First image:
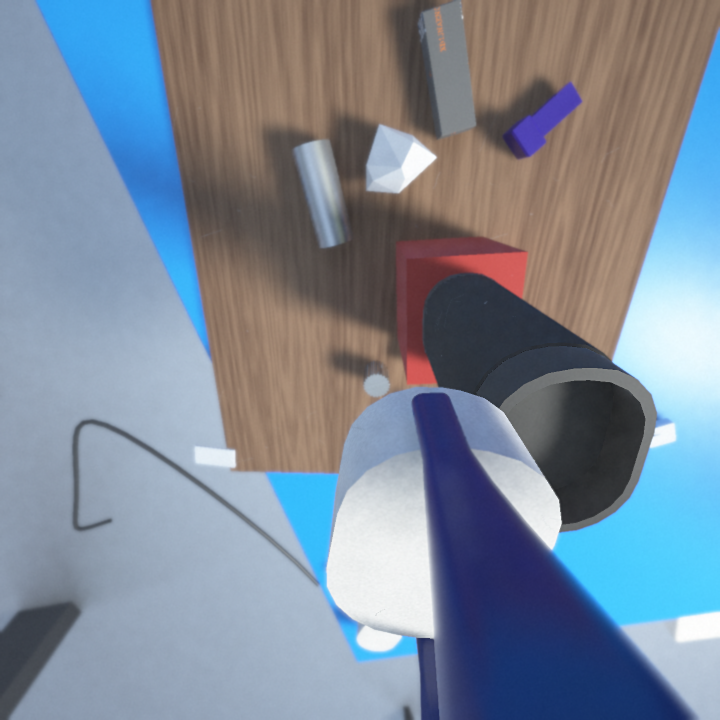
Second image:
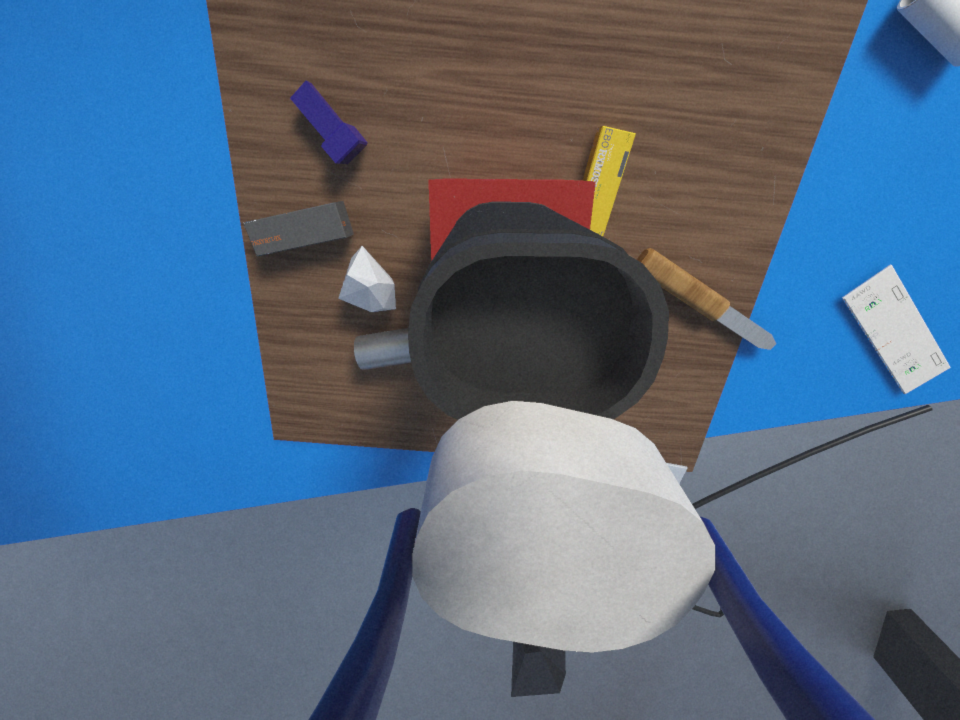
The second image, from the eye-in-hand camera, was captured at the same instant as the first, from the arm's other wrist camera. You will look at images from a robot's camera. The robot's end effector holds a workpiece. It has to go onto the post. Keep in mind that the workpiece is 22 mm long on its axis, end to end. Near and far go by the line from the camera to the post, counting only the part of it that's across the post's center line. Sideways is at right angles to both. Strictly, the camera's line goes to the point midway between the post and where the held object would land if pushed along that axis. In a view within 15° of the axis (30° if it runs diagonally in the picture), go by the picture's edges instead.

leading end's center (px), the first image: [422, 479]
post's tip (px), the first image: [564, 460]
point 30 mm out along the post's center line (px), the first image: [650, 576]
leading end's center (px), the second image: [545, 487]
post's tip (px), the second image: [536, 345]
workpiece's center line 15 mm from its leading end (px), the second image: [555, 541]
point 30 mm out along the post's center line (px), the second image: [563, 436]
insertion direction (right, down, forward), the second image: [0.02, -0.41, 0.91]
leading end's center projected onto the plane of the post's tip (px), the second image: [544, 485]
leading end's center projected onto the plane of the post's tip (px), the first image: [422, 478]
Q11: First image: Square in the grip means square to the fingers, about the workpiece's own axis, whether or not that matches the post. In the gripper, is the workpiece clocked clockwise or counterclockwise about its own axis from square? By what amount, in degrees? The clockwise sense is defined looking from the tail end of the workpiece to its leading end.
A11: 13.2° clockwise
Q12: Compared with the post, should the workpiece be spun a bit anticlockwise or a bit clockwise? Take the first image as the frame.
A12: anticlockwise
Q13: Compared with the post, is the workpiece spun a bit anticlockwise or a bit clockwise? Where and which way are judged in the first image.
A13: clockwise
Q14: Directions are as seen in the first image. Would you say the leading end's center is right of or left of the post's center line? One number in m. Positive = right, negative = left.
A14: -0.0335
